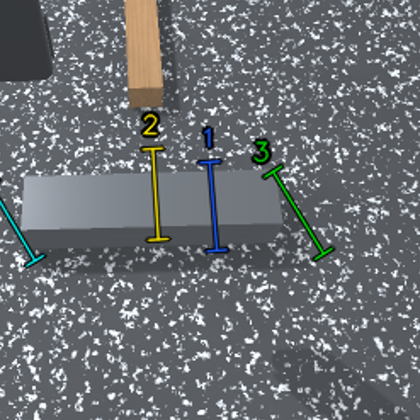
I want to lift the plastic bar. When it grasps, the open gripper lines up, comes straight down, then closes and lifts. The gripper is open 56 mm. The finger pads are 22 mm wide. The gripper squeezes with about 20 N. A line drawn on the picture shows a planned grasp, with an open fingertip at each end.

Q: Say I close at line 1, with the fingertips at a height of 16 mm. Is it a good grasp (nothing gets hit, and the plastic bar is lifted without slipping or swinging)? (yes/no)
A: yes
